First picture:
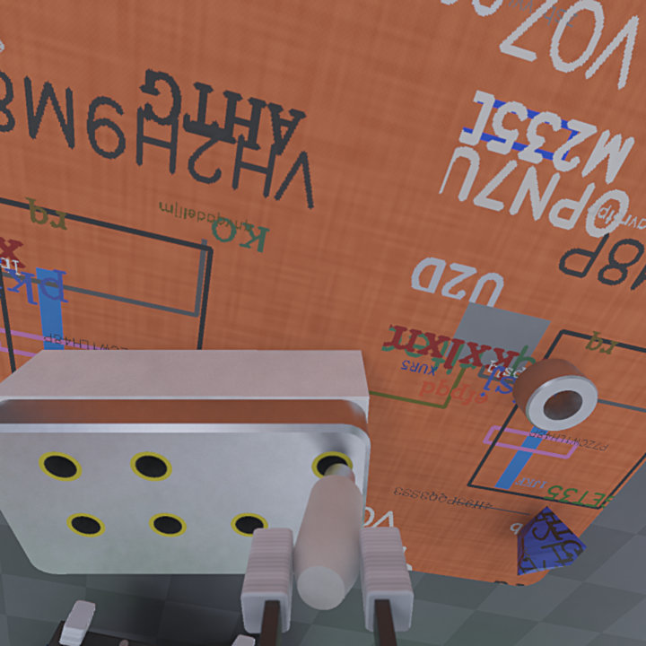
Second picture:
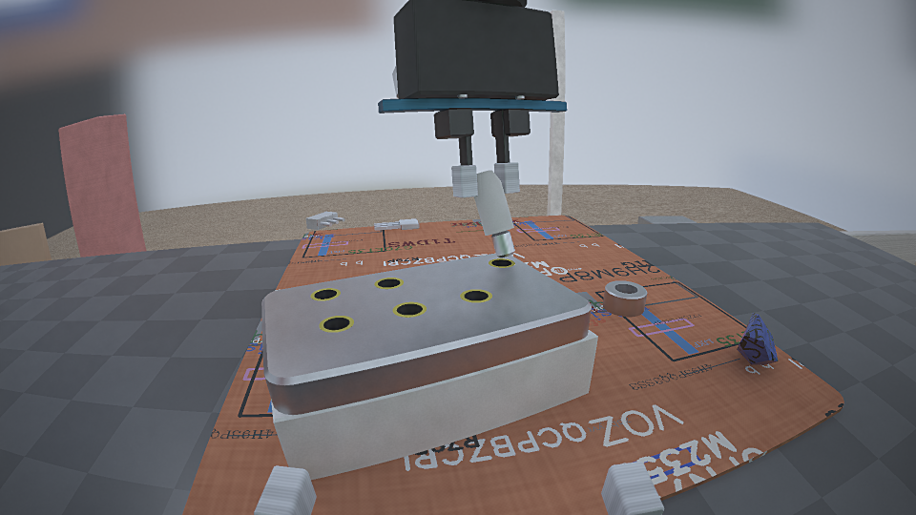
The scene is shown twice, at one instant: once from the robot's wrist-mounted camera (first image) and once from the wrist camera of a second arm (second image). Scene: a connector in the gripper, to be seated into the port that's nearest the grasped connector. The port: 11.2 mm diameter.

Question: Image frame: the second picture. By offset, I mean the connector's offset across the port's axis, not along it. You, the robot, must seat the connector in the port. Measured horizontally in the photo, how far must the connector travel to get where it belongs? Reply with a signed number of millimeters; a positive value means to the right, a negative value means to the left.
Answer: -2.5 mm
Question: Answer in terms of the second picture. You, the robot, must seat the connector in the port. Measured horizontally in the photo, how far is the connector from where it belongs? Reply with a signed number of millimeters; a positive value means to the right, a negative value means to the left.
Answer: +2.5 mm
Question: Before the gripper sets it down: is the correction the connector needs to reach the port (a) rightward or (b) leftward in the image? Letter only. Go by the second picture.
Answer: b
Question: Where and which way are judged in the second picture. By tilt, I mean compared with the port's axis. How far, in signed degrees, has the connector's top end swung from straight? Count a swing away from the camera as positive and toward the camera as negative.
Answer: +12.8°
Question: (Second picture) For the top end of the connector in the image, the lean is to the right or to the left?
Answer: left
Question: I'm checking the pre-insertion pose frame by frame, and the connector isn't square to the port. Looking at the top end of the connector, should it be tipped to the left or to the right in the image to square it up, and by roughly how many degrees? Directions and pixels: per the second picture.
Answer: To the right, about 17.0°
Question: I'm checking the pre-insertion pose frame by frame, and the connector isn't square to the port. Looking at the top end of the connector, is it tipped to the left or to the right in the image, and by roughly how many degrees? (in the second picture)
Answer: To the left, about 17.0°
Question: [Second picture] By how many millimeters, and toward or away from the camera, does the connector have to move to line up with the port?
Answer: 1.1 mm toward the camera.
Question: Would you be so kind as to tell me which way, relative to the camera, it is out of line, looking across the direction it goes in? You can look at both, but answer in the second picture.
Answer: Away from the camera
